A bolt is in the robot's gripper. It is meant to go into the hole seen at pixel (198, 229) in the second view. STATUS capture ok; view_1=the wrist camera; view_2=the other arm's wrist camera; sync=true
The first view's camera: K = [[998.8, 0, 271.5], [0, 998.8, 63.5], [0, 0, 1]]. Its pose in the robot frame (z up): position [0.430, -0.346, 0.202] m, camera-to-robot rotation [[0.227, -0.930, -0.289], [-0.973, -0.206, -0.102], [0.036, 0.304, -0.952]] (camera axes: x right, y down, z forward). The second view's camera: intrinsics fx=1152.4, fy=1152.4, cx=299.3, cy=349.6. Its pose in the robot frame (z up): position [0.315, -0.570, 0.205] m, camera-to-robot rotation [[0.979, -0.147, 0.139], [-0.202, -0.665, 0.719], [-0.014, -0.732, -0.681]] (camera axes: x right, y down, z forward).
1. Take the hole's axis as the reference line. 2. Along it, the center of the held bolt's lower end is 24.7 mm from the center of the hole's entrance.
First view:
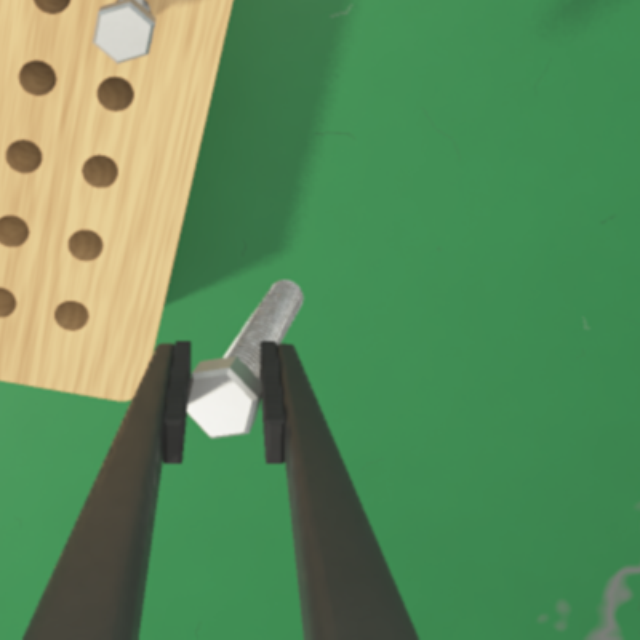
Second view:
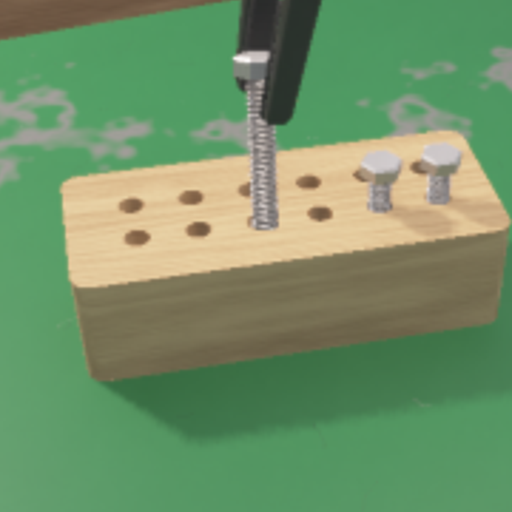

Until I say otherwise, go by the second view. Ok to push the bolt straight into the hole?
Not yet. Swing the bolt's rear end 18.5° towards the camera, pivoting on its leading end. Move the bolt 15.4 mm left and 33.6 mm away from the camera. Then guide it straight in.
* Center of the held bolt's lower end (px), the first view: [286, 295]
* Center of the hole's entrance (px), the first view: [85, 245]
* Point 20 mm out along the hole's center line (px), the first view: [68, 301]
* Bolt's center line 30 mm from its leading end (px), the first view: [233, 382]
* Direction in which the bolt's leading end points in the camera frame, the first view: [0.26, -0.17, 0.95]
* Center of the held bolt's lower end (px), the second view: [265, 227]
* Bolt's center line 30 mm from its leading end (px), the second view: [260, 86]
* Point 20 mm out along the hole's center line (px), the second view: [192, 162]
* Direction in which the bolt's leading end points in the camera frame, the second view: [0.02, 0.91, 0.41]
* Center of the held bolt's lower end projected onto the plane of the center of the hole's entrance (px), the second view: [269, 313]
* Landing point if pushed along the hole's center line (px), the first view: [280, 227]
